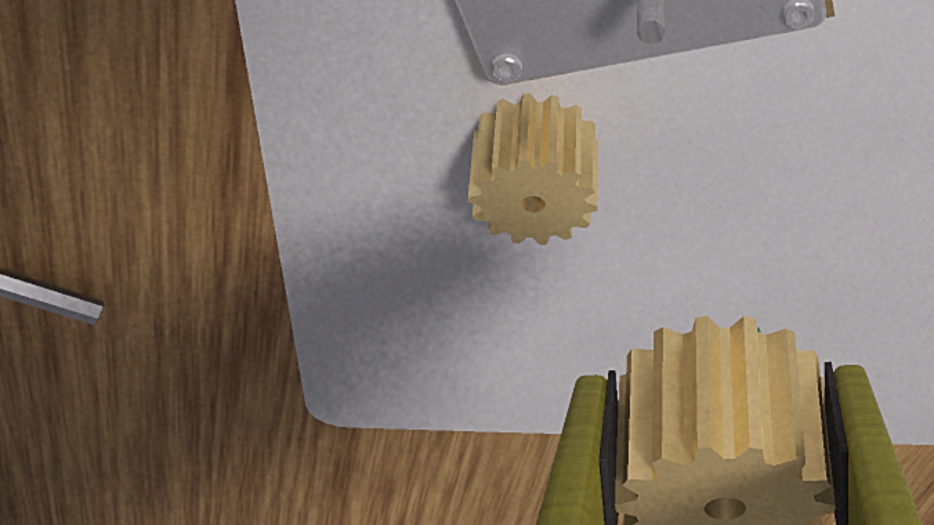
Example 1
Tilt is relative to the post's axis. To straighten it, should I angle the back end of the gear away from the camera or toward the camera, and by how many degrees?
Toward the camera, 2 degrees

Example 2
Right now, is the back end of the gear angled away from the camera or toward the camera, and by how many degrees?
Away from the camera, 2 degrees

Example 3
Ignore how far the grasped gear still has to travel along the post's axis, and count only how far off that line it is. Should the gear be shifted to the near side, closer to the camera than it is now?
Yes

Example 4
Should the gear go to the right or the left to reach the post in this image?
The left
